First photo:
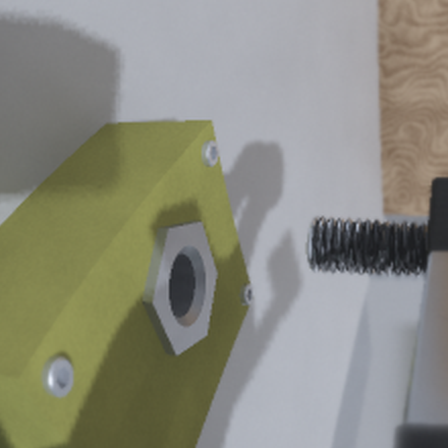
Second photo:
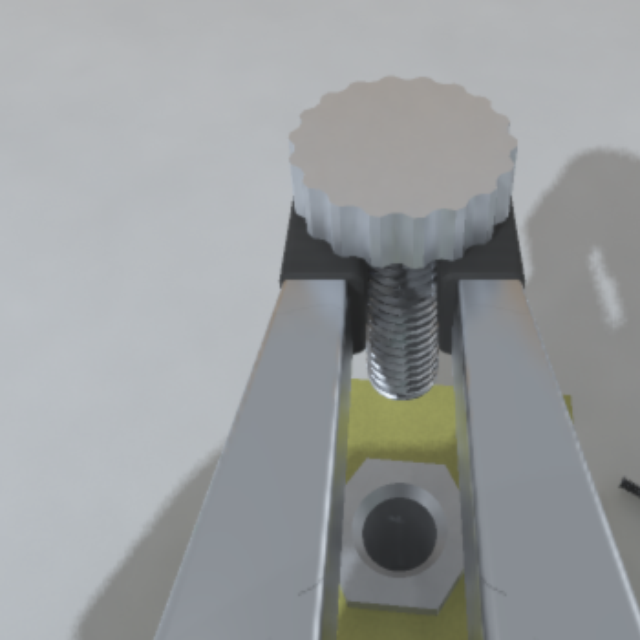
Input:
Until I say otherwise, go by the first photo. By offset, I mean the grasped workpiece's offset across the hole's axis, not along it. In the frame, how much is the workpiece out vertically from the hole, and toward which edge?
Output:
10 mm, toward the top edge
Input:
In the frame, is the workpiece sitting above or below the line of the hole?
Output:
Above
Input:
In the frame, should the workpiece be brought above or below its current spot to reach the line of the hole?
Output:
Below
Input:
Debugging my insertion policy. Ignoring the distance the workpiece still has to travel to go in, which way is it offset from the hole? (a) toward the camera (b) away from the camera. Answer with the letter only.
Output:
b
